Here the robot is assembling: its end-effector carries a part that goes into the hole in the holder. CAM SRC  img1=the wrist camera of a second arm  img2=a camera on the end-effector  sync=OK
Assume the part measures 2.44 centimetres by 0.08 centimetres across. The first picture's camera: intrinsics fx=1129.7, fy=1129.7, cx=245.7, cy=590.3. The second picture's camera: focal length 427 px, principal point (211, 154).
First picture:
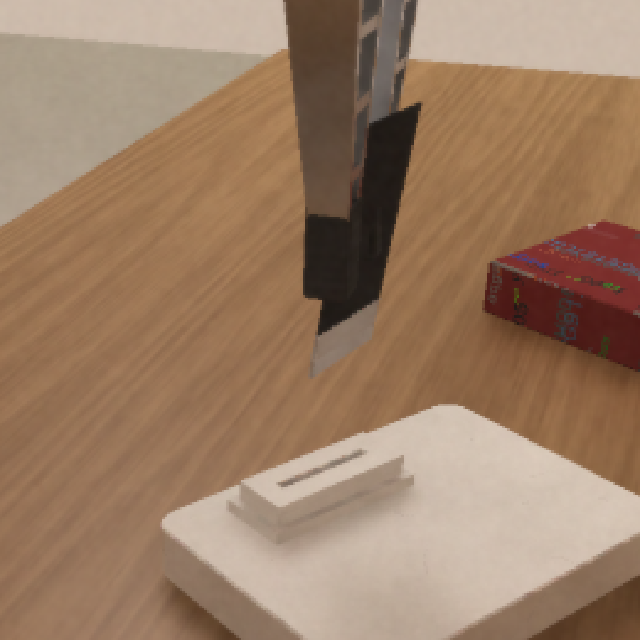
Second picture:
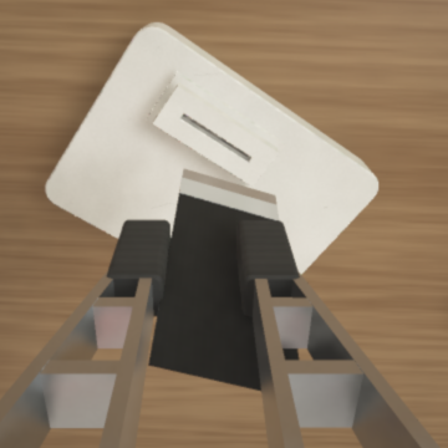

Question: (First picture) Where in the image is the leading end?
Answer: (340, 357)
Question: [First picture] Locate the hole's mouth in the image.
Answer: (323, 467)
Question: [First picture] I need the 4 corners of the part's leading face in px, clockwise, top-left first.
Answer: (308, 377), (367, 337), (370, 339), (311, 378)
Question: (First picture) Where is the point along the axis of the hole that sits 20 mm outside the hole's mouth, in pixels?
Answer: (327, 388)
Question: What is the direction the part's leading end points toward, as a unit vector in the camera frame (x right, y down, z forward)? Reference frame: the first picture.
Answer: [-0.12, 0.74, 0.67]
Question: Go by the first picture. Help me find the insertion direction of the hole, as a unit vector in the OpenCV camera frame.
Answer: [0.00, 0.80, 0.60]
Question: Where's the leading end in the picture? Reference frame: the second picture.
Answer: (229, 183)
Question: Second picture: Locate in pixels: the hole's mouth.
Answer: (216, 138)
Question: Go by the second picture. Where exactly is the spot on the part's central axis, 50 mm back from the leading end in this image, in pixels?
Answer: (228, 372)
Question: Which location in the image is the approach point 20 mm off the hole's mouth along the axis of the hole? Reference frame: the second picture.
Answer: (218, 165)
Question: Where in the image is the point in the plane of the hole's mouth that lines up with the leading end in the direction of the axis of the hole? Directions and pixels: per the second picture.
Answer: (225, 144)
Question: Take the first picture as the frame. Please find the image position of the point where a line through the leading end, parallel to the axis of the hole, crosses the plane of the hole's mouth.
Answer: (334, 463)
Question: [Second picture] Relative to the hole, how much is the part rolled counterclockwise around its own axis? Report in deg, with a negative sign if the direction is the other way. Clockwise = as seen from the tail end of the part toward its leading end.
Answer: 16.4
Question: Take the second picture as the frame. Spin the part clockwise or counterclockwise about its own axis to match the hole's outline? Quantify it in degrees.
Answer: clockwise, 16.4°
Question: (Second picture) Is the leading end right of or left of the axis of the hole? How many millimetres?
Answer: right, 2.4 mm
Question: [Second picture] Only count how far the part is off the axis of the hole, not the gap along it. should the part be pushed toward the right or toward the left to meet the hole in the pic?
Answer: toward the left
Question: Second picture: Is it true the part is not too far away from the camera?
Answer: No
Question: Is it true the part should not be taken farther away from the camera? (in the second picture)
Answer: Yes
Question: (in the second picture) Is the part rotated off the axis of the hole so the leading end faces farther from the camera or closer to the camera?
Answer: closer
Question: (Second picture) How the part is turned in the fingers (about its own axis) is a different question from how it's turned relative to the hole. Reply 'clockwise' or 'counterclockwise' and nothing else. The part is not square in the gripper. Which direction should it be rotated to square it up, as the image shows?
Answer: counterclockwise
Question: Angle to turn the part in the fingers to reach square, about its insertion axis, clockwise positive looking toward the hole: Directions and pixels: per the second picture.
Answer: -17.1°
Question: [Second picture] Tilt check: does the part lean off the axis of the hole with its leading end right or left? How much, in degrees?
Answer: right, 3.7°
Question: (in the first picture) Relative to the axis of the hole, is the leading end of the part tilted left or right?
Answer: left
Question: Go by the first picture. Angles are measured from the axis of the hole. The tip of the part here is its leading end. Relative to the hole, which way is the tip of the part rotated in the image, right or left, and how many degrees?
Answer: Left, 7.2 degrees
